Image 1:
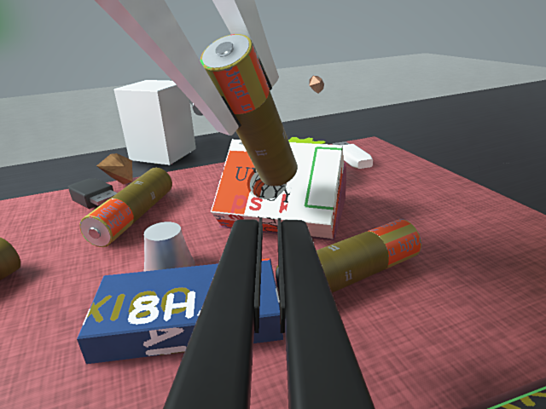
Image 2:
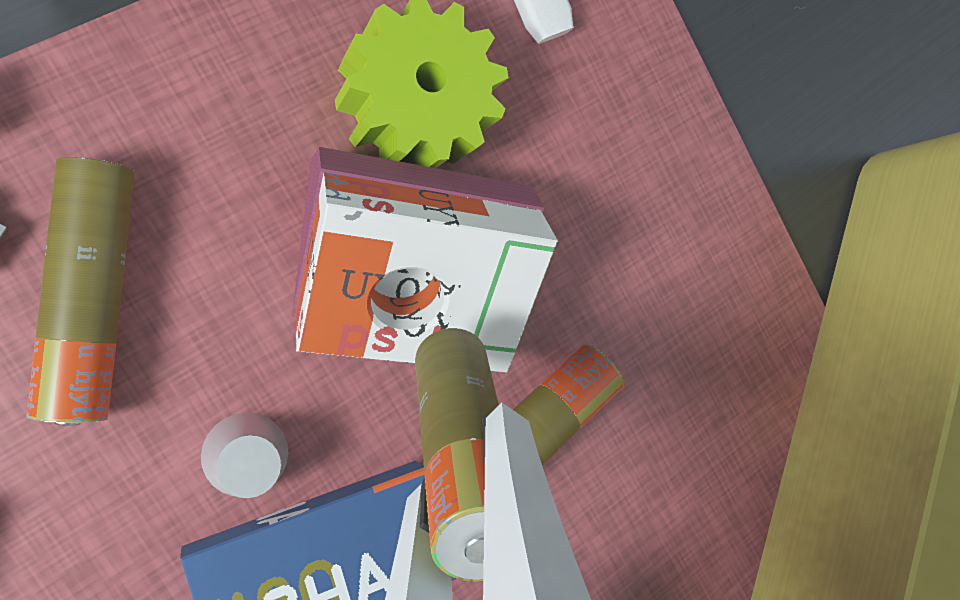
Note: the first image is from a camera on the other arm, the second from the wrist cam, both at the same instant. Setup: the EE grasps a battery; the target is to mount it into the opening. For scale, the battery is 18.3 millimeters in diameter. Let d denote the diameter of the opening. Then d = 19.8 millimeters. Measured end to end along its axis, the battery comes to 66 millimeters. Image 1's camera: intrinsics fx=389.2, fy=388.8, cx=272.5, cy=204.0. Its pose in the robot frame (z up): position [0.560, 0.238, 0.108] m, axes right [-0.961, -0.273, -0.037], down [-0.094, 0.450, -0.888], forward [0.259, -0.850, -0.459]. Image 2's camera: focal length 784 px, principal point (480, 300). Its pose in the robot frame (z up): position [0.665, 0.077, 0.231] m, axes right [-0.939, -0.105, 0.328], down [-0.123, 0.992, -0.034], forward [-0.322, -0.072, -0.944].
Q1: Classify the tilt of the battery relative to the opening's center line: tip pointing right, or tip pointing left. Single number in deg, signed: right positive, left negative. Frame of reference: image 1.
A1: +3
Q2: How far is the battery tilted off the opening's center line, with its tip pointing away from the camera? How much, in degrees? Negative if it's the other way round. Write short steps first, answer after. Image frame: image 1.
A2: If it were straight, the battery would be seen about 34° from end-on
It's seen about 42° from end-on
Its back end leans 42 - 34 = 8° away from the camera, so its tip points towards the camera
So: -8
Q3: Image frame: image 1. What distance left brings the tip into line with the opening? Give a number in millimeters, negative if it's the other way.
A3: +6.6
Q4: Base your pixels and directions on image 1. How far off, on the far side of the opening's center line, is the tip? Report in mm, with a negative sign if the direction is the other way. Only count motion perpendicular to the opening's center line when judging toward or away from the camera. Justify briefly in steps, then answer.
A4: Image 1: tip at (278, 170), opening at (268, 181)
Image 2: tip at (450, 358), opening at (408, 302)
Let g be the gap along the axis, d the offset away from image 1's camera, and s the offset to the right in image 1
s ≈ 6.6 mm
In image 1 it looks 2.7 mm out along the axis: 0.54 g + 0.84 d - 0.03 s = 2.7
In image 2 it looks 16.3 mm out along the axis: 0.58 g - 0.81 d - 0.07 s = 16.3
Solving: g = 17.8 mm, d = -8.0 mm
So: -8.0
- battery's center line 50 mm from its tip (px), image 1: (241, 86)
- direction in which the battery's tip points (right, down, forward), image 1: [0.28, 0.54, 0.79]
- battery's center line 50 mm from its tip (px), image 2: (472, 490)
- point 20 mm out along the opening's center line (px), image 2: (419, 347)
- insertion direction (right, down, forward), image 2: [-0.20, -0.56, 0.80]
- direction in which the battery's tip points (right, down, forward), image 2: [-0.12, -0.46, 0.88]
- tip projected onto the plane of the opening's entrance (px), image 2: (439, 317)
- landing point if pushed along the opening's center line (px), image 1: (285, 189)
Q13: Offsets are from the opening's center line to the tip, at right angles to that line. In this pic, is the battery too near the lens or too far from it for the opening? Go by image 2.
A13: Too far
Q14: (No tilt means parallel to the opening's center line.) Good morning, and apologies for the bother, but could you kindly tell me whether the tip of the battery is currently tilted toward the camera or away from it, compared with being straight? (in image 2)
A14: Away
